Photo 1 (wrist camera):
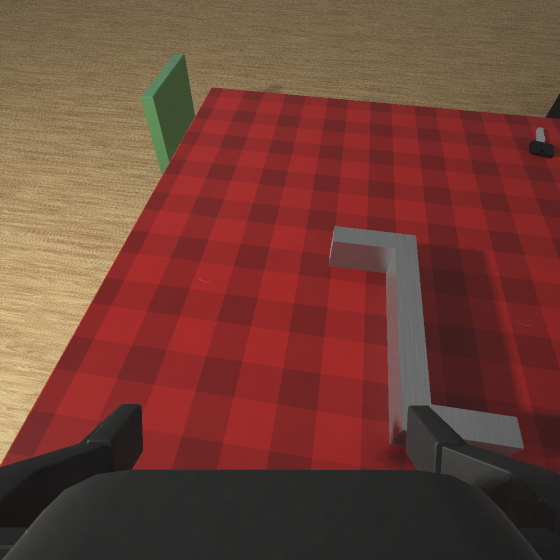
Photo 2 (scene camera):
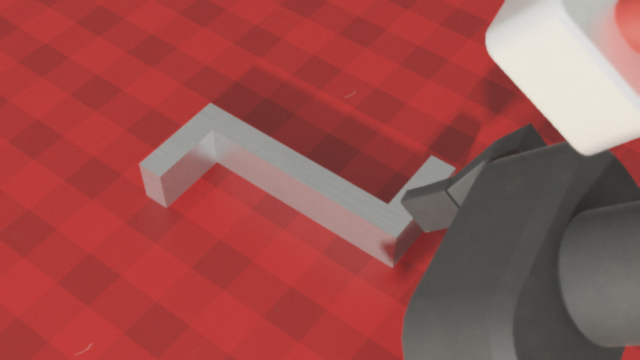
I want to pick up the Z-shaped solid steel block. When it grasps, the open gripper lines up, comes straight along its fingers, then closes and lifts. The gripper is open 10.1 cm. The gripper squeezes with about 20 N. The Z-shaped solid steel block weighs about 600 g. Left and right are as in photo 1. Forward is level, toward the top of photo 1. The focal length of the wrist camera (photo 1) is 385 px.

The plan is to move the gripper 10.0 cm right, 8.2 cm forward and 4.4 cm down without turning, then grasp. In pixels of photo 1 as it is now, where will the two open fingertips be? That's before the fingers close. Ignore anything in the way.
[357, 311] and [523, 313]

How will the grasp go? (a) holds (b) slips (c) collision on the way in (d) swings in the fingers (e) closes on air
a

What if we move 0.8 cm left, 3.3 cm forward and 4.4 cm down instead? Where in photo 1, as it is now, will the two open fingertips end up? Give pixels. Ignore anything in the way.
[164, 390] and [356, 391]

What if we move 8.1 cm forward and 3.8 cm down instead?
[190, 306] and [361, 307]

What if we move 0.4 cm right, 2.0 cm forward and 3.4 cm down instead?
[179, 408] and [387, 409]

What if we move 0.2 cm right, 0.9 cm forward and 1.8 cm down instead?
[162, 419] and [394, 420]

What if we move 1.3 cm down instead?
[151, 438] and [397, 438]

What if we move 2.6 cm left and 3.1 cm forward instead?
[96, 354] and [331, 355]

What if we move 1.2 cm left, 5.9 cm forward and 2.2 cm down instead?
[155, 324] and [349, 326]

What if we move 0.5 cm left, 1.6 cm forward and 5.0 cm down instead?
[167, 425] and [364, 426]
